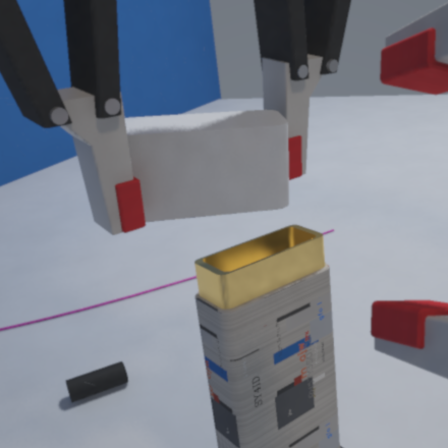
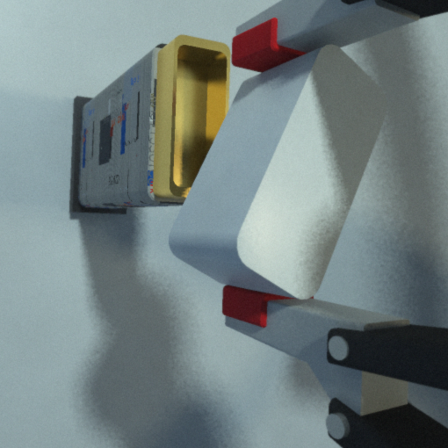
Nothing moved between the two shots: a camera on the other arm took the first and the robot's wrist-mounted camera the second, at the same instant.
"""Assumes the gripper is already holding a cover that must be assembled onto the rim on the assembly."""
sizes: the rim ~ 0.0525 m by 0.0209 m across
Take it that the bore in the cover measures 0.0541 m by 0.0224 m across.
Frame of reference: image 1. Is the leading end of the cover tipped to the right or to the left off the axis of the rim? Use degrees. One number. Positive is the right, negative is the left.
-3
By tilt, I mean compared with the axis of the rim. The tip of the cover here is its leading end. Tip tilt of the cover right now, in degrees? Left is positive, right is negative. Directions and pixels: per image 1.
+3°
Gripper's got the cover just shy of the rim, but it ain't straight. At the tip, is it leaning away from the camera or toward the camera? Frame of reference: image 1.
Away
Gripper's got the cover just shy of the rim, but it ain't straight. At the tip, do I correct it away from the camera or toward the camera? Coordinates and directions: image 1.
Toward
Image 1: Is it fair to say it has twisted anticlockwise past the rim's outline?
No
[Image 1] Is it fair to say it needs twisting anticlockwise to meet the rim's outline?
Yes
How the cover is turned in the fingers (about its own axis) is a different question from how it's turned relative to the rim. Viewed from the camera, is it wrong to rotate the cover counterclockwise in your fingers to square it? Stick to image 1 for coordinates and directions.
No
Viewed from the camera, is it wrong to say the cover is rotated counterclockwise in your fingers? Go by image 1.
Yes
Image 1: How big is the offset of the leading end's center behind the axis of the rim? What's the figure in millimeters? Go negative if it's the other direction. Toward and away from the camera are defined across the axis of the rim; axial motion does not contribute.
-12
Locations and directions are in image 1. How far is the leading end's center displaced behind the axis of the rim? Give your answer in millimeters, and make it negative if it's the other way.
-12
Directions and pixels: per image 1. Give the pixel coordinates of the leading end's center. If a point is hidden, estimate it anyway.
(207, 203)
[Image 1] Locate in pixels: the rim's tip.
(261, 247)
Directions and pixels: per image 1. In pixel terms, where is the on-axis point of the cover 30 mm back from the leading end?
(201, 121)
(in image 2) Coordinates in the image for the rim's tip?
(200, 117)
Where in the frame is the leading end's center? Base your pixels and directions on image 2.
(240, 179)
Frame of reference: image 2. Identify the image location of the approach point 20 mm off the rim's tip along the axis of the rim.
(232, 105)
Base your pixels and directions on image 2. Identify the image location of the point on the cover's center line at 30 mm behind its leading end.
(318, 168)
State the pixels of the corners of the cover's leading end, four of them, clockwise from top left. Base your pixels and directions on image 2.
(247, 70), (306, 121), (233, 291), (161, 248)
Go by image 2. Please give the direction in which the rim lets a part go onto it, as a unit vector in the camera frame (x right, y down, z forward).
[-0.41, 0.01, 0.91]
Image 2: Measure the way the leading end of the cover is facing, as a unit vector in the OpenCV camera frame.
[-0.47, 0.02, 0.88]
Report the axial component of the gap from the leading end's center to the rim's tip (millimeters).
25 mm
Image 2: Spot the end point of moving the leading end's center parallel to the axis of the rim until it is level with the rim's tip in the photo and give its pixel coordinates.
(199, 184)
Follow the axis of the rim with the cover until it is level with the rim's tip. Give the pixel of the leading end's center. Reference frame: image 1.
(216, 265)
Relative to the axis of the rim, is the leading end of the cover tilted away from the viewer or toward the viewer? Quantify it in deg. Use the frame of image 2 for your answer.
toward, 4°
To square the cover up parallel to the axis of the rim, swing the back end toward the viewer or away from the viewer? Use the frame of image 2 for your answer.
toward
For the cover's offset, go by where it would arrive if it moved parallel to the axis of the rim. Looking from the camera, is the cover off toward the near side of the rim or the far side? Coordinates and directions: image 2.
Near side
